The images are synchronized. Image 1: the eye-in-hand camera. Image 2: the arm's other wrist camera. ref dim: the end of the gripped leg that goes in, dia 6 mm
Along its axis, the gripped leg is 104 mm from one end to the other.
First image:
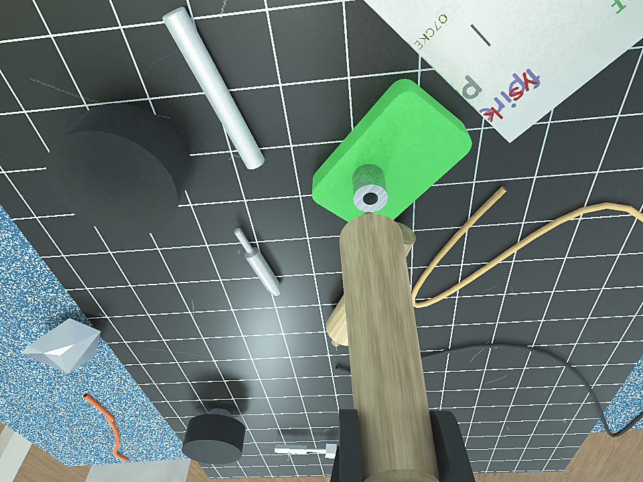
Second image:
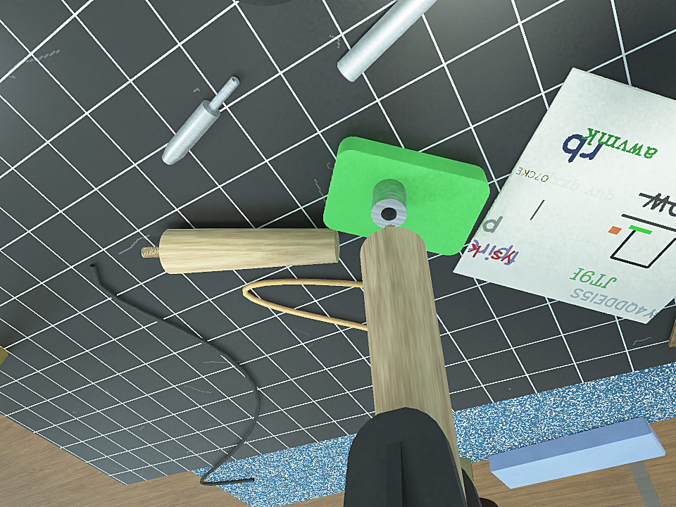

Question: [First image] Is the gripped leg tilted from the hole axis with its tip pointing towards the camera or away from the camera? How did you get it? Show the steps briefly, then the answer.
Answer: If it were straight, the gripped leg would be seen about 39° from end-on
It's seen about 34° from end-on
Its back end leans 39 - 34 = 5° towards the camera, so its tip points away from the camera
Answer: Away
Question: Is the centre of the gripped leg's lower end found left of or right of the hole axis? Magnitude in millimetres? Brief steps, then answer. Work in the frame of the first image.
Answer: Tip at [368, 217], hole at [370, 198]
Gap along the axis ≈ 14.7 mm
Pushed straight in, it lands at [366, 196]
Its miss has a component of 4.1 px left
Scale that way ≈ 2.3 px/mm
Offset = 4.1 / 2.3 = 1.8 mm
Answer: 1.8 mm left
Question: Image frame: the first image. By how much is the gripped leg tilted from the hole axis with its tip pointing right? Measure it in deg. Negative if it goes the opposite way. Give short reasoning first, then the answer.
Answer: Tip at [368, 217]
50 mm back along its center line: [378, 305]
If it were straight, that would be at [377, 313]
The difference has a component of 1.8 px right
At about 3.14 px/mm, that's 1.8 / 3.14 = 0.6 mm
Its back end leans asin(0.6 / 50) = 1° that way, so its tip points left
Answer: -1
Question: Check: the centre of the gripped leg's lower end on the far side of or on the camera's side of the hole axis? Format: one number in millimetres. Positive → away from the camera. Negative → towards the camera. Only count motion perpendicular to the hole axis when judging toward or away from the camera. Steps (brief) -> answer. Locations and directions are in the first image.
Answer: The first image: tip at [368, 217], hole at [370, 198]
The second image: tip at [390, 230], hole at [388, 214]
Let g be the gap along the axis, d the offset away from the first image's camera, and s the offset to the right in the first image
s ≈ -1.8 mm
In the first image it looks 7.4 mm out along the axis: 0.6 g + 0.8 d + 0.01 s = 7.4
In the second image it looks 0.5 mm across the axis (right is positive): -0.87 d + 0.5 s = 0.5
Solving: g = 14.5 mm, d = -1.6 mm
Answer: -1.6
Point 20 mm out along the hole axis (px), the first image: [373, 228]
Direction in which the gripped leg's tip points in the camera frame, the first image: [0.02, -0.61, 0.80]
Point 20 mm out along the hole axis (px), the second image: [388, 243]
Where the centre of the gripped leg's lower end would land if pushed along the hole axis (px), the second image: [390, 209]
